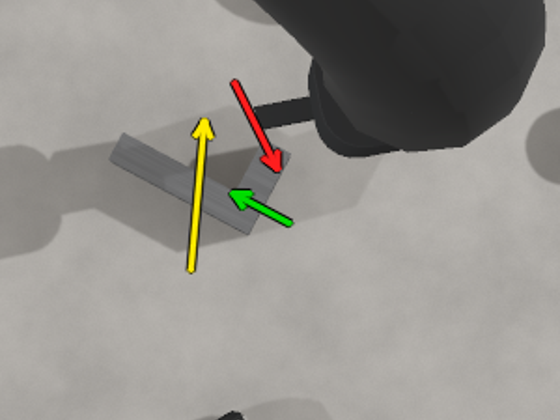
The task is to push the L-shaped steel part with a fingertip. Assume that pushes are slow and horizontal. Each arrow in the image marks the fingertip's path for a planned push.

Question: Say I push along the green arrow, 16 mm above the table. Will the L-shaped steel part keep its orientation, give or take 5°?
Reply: Yes
